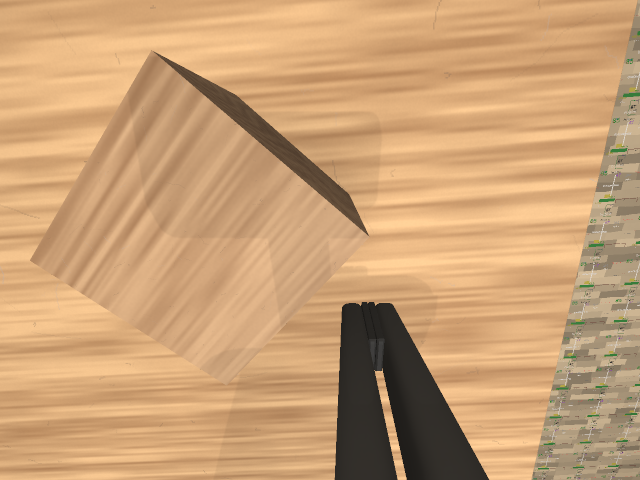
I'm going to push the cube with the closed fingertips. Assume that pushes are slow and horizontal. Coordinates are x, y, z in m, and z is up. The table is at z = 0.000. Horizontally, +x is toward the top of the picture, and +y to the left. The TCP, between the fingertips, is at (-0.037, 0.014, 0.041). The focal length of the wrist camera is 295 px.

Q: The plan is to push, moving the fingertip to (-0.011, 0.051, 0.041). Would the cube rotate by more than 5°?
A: No.

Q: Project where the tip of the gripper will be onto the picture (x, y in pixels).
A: (253, 245)

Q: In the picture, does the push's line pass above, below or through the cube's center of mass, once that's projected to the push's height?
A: Through it
